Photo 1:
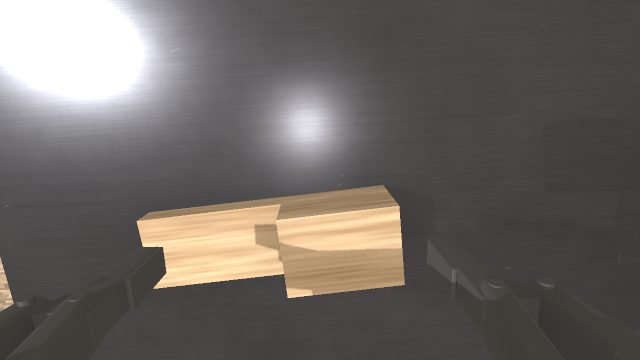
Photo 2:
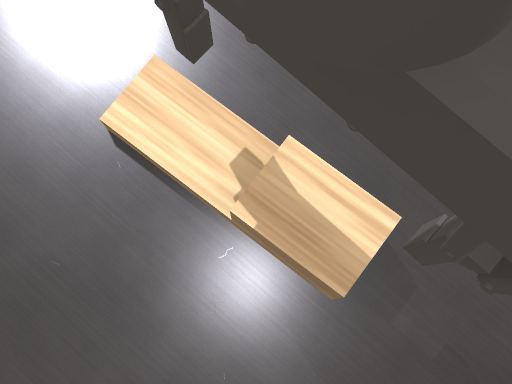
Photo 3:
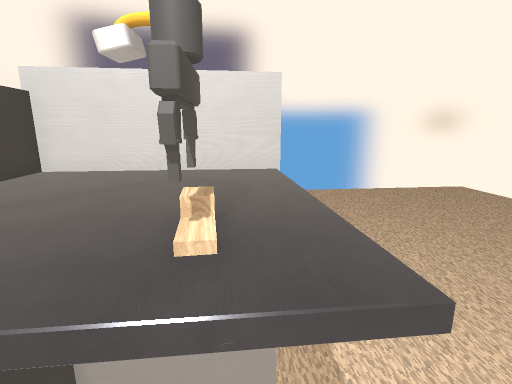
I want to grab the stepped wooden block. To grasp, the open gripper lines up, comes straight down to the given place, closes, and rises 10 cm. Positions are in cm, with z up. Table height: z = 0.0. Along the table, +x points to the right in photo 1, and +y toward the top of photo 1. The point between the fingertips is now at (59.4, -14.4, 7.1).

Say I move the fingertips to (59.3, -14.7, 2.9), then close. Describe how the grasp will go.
It's held firmly, and lifts cleanly.
